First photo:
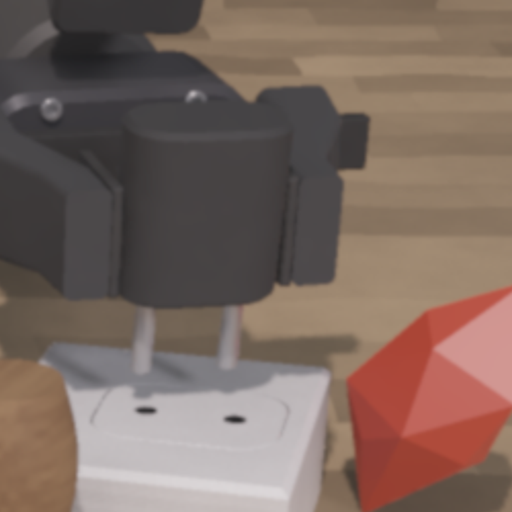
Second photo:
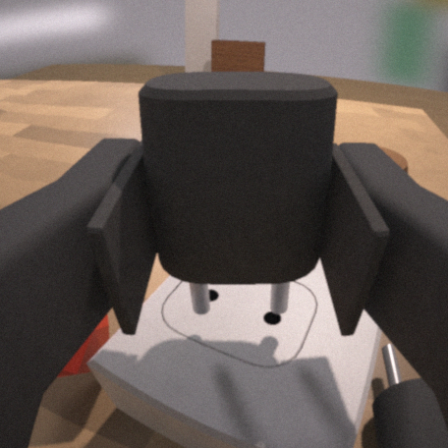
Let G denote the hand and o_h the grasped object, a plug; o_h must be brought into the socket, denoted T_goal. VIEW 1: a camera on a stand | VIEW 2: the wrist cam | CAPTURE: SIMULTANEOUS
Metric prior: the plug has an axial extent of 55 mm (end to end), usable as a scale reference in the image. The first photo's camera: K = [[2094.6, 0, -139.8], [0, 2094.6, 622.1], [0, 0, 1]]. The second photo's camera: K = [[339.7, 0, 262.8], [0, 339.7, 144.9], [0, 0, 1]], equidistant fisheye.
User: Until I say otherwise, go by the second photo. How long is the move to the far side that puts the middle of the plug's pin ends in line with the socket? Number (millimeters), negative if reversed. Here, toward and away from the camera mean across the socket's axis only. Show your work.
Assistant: The second photo: bottom at (240, 310), socket at (240, 306)
The first photo: bottom at (183, 369), socket at (190, 414)
Let g be the gap along the axis, d the offset away from the second photo's camera, and s the offset to the right in the second photo
s ≈ 0.0 mm
In the second photo it looks -0.8 mm out along the axis: 0.63 g + 0.78 d = -0.8
In the first photo it looks 9.7 mm out along the axis: 0.93 g - 0.36 d - 0.11 s = 9.7
Solving: g = 7.6 mm, d = -7.2 mm
So: 7.2

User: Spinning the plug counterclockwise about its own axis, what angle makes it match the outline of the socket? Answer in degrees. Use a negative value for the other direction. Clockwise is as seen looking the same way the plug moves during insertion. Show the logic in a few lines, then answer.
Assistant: Across its bottom, its midline runs from (193, 309) to (287, 308)
Matched to the socket, that would run from (199, 295) to (284, 324)
So it's rolled about 26° counterclockwise
So: -26

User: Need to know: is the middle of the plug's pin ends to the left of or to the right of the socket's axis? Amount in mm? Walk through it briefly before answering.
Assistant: Bottom at (240, 310), socket at (240, 306)
Gap along the axis ≈ 7.7 mm
Pushed straight in, it lands at (240, 327)
Its miss has a component of 0.1 px left
Scale that way ≈ 3.73 px/mm
Offset = 0.1 / 3.73 = 0.0 mm
So: 0.0 mm

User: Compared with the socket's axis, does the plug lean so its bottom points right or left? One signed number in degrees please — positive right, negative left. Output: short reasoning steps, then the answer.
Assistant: Bottom at (240, 310)
50 mm back along its center line: (237, 108)
If it were straight, that would be at (242, 113)
The difference has a component of 5.3 px left
At about 5.83 px/mm, that's 5.3 / 5.83 = 0.9 mm
Its back end leans asin(0.9 / 50) = 1° that way, so its bottom points right
So: 1

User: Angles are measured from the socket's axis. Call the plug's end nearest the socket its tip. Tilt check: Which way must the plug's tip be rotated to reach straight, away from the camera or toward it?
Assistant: The tip must be rotated 4° away from the camera.

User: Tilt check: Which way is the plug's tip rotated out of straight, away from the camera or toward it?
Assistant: The tip is rotated 4° toward the camera.

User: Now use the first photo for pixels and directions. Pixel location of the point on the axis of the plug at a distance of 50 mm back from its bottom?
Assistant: (205, 141)

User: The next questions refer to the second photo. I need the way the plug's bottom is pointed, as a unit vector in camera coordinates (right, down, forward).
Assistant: [-0.02, 0.94, 0.34]

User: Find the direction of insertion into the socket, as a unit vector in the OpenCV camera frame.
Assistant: [-0.05, 0.91, 0.40]

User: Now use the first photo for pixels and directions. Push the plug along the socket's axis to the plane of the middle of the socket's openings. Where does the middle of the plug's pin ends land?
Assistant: (181, 402)
